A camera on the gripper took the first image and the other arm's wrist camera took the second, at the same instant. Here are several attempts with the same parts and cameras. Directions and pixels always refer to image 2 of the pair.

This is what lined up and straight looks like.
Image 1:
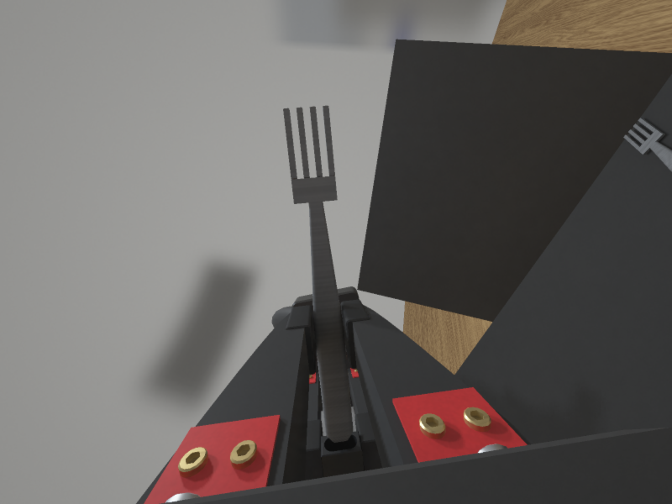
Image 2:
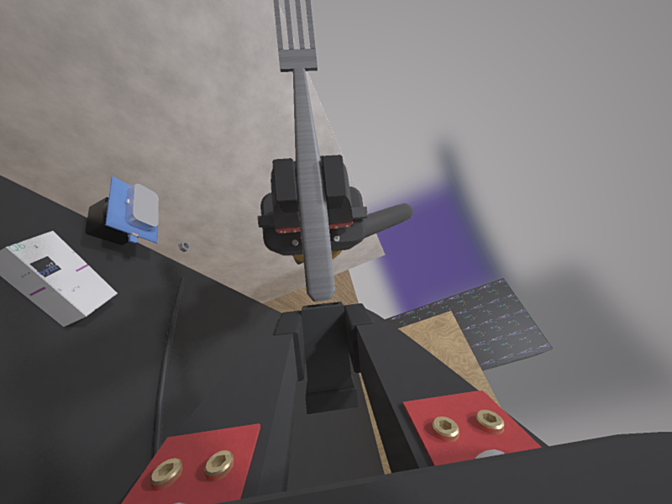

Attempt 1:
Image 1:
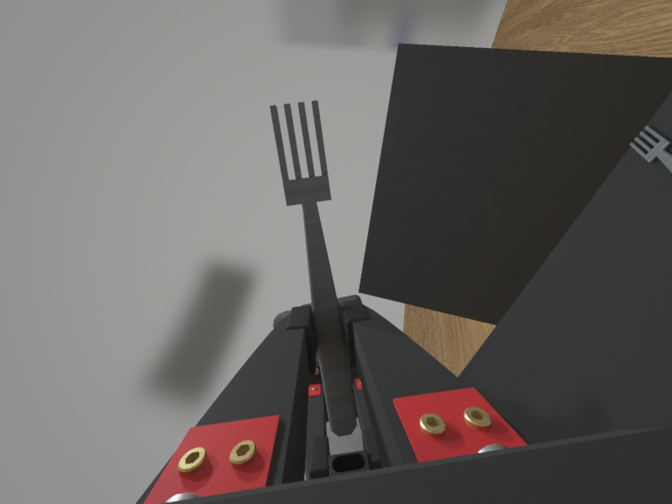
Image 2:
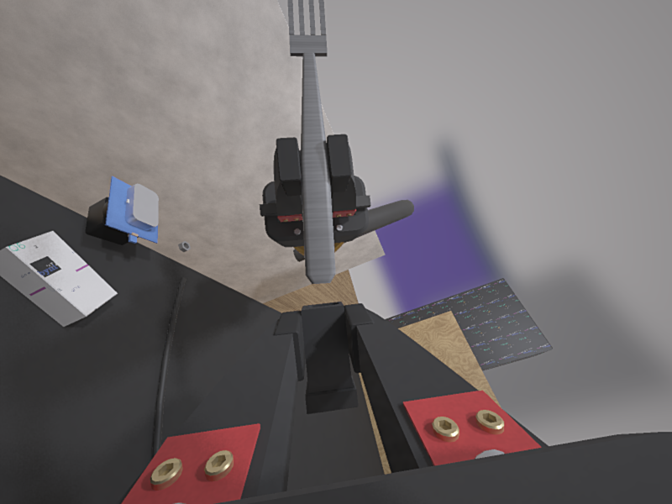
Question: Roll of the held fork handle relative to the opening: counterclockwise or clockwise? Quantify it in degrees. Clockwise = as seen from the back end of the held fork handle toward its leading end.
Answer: 0 deg
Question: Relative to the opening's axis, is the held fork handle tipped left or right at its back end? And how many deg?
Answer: Right, 3 deg
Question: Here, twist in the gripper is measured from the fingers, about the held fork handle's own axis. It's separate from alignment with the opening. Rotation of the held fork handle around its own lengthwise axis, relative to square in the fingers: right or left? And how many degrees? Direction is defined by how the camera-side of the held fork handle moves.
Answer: 0 deg
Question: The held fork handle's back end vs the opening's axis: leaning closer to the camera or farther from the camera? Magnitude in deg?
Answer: Farther, 3 deg
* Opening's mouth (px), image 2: (322, 305)

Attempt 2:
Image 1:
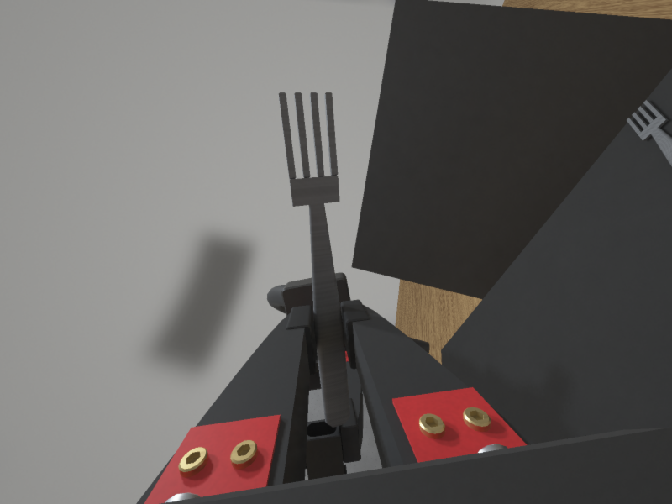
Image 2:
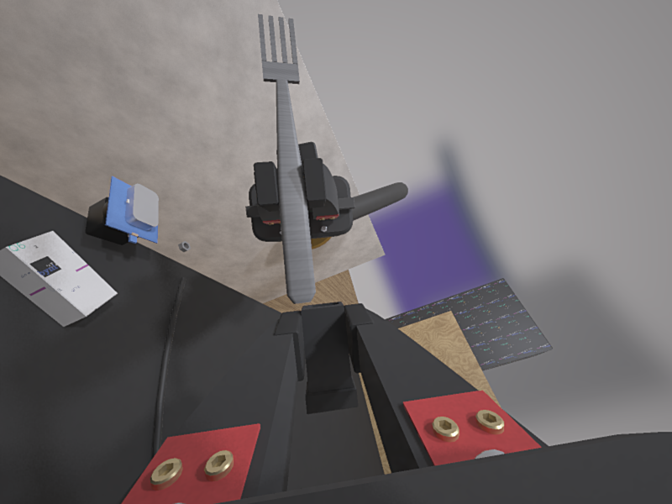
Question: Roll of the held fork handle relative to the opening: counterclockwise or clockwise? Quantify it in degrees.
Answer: Counterclockwise, 9 deg
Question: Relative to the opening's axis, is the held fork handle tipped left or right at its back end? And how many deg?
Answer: 0 deg
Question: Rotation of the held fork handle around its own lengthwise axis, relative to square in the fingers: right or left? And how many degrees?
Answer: Right, 9 deg
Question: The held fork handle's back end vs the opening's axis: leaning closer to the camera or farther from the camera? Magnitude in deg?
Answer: Farther, 3 deg
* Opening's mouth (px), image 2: (322, 305)

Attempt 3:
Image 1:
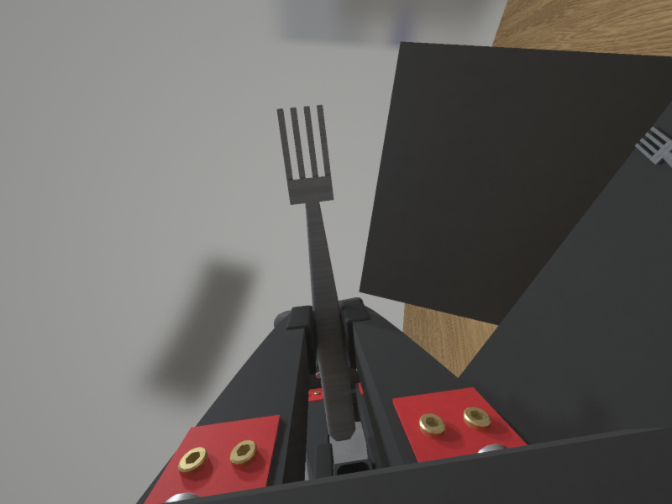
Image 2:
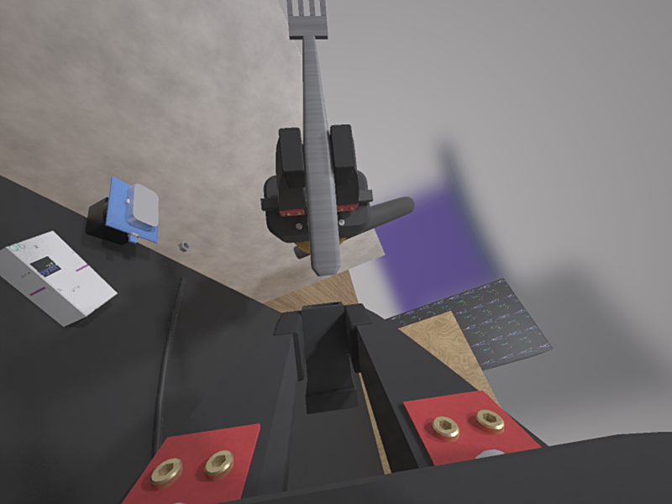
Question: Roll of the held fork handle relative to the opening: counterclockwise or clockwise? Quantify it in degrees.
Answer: 0 deg
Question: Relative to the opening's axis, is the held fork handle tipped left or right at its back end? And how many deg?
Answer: Right, 1 deg
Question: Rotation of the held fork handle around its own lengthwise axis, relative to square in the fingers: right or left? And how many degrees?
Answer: 0 deg
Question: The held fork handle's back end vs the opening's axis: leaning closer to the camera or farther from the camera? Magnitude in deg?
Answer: 0 deg
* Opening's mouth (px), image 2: (322, 305)
